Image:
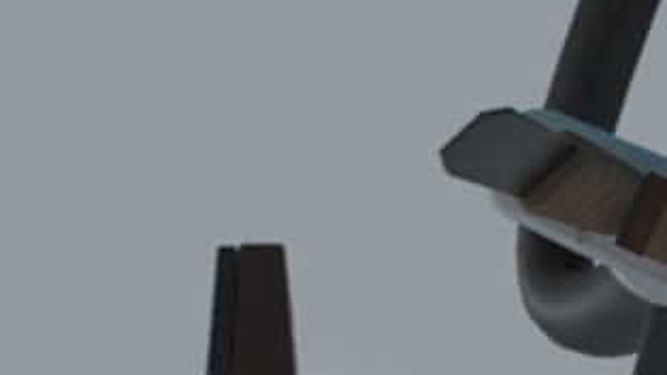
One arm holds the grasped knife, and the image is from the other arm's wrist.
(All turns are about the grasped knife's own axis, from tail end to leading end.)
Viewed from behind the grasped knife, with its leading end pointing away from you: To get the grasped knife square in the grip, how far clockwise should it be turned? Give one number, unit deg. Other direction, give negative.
+24.7
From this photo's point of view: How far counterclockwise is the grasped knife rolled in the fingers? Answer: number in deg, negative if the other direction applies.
-24.7
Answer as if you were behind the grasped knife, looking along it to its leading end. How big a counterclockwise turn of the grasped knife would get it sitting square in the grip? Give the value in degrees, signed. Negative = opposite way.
-24.7
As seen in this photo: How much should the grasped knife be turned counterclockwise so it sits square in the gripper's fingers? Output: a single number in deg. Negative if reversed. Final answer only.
+24.7
